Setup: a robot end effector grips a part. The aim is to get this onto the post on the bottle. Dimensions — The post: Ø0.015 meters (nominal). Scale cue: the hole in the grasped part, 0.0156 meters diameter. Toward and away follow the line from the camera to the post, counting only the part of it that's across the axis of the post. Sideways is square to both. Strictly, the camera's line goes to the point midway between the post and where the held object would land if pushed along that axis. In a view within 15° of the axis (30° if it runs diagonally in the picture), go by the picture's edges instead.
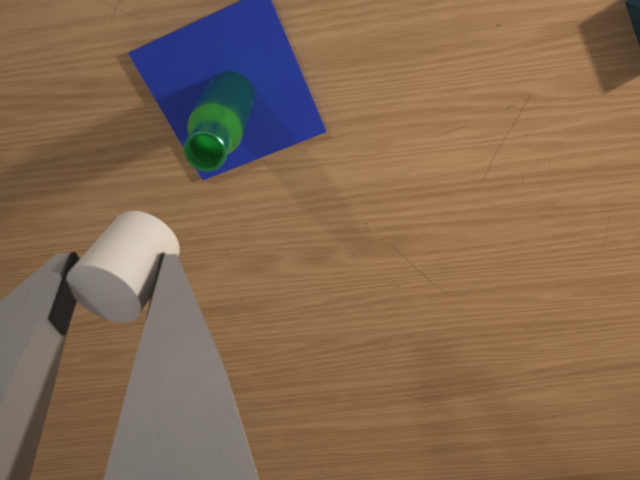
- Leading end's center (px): x=147, y=238
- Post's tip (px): x=205, y=152
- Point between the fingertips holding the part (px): x=123, y=260
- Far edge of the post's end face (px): x=196, y=169
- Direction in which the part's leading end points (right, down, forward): [0.23, -0.62, 0.75]
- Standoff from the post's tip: 56.3 mm
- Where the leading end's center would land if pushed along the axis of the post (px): x=190, y=153
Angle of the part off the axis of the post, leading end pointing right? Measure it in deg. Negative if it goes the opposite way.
8
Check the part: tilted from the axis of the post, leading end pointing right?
Yes
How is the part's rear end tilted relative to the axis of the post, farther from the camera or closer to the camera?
Farther
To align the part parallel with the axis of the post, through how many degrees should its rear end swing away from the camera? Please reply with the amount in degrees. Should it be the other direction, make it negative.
-13
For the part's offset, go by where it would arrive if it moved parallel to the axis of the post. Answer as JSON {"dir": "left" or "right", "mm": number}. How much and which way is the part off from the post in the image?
{"dir": "left", "mm": 4.3}
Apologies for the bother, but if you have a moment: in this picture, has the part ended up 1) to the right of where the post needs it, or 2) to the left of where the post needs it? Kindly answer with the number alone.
2
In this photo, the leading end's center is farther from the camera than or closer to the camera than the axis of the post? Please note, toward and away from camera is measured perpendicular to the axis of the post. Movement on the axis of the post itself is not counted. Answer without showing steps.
Farther
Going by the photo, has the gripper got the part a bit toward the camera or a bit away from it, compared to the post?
A bit away from the camera, 3.0 mm.
